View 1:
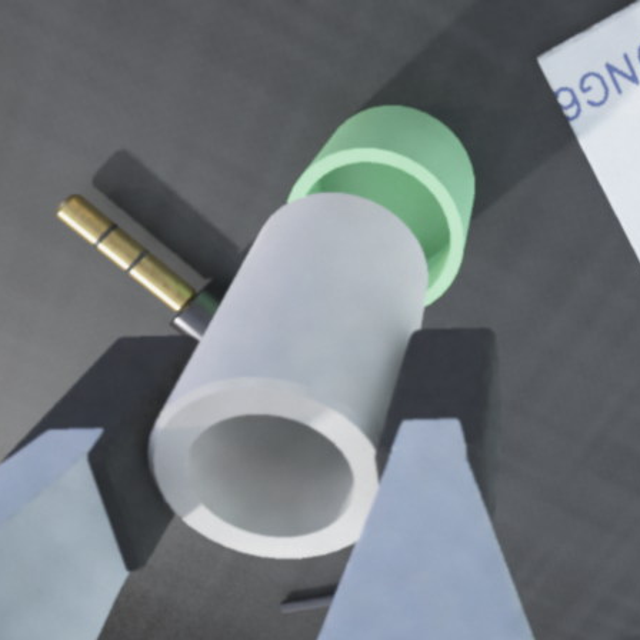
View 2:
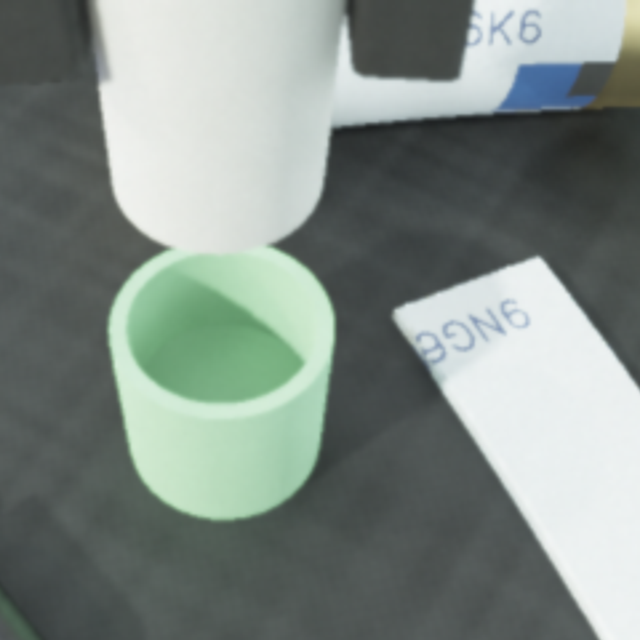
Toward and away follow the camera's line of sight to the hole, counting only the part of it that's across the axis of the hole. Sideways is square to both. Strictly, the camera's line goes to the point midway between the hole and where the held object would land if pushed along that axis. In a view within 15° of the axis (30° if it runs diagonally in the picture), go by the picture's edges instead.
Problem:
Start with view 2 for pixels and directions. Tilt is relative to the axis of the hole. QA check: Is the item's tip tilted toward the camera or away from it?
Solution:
The tip is tilted 5° away from the camera.

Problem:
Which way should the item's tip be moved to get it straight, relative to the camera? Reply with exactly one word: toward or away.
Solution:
toward

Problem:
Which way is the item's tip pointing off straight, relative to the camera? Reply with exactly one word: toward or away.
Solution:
away

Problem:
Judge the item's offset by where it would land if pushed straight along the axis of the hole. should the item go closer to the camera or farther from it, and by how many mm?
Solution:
closer to the camera, 4 mm
